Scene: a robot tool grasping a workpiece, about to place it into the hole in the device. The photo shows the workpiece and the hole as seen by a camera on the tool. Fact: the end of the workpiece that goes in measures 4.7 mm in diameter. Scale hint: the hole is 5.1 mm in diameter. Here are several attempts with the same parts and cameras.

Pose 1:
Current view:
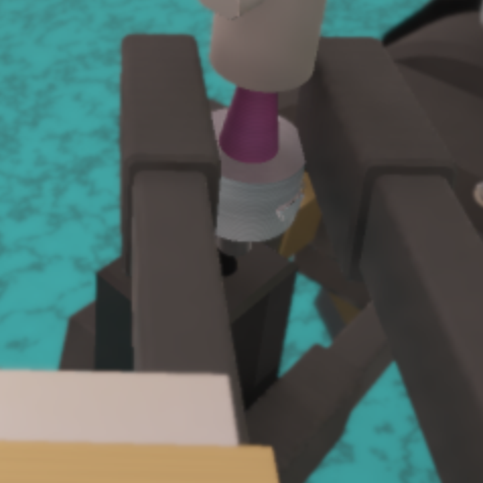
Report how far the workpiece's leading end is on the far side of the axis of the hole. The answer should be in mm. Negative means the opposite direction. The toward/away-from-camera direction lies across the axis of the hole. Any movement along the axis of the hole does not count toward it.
-0.2

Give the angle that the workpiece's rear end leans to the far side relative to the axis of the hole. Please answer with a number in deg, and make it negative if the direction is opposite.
-2

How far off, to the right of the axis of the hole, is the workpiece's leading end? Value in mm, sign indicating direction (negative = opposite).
+1.7

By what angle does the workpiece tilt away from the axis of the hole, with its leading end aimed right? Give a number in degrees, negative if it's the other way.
-1

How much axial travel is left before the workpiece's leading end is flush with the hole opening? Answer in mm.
3.9 mm

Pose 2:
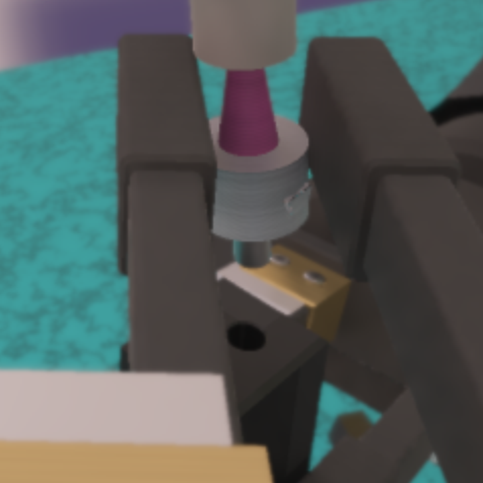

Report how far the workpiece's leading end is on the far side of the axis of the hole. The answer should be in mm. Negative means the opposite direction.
+1.9

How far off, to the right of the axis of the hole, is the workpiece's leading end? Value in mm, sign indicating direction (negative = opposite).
-0.2

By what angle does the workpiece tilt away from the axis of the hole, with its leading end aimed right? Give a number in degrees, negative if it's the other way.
+6

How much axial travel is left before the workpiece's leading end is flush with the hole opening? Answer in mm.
10.9 mm

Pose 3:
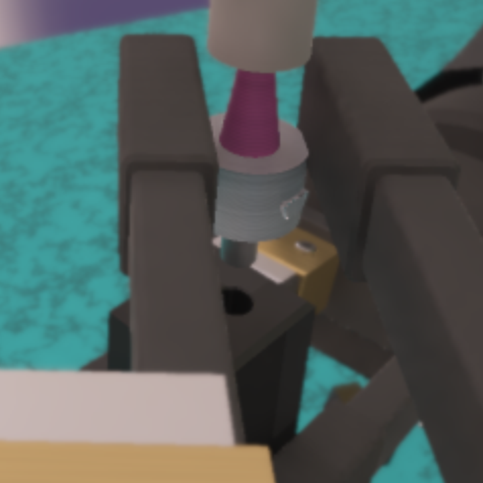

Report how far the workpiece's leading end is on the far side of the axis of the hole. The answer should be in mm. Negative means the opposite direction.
0.0

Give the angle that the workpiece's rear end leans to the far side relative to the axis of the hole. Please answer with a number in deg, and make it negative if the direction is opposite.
0

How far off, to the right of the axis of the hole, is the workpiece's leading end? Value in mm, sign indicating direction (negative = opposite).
0.0

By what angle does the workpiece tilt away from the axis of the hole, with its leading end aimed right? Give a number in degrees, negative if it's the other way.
0

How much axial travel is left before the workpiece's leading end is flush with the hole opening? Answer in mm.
7.2 mm

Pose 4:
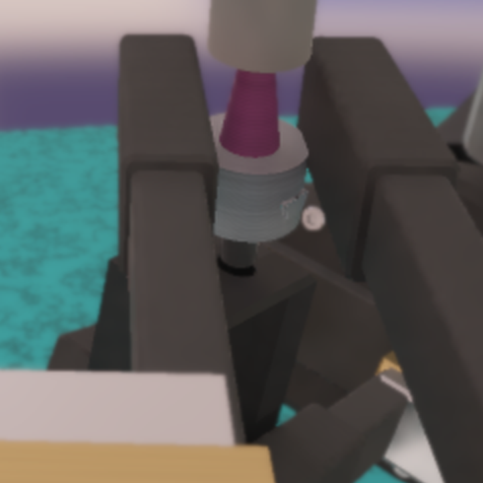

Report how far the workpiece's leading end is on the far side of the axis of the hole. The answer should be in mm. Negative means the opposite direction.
0.0

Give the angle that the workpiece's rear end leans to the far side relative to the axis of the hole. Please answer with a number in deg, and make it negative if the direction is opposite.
-9

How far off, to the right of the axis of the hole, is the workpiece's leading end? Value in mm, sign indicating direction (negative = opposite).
0.0

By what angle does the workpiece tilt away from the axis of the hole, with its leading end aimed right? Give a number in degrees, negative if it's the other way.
+6

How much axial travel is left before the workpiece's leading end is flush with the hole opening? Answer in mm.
1.2 mm

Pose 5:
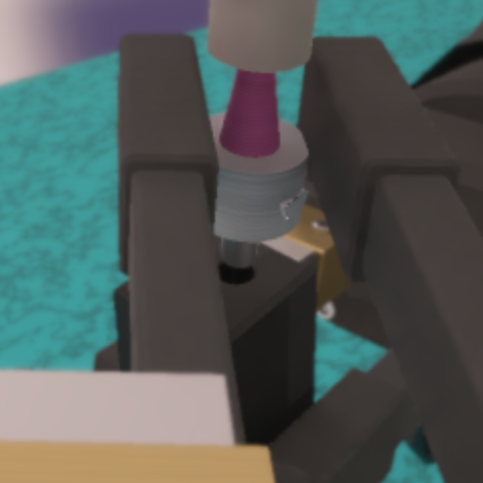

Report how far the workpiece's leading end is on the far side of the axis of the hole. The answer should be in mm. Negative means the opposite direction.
-2.9

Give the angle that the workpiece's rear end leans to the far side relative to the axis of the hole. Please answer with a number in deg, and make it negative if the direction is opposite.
-1

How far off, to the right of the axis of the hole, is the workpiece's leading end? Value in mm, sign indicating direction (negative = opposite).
+0.4

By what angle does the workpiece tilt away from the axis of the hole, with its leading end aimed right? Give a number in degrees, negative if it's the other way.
-5

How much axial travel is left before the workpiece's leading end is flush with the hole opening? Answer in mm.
4.6 mm
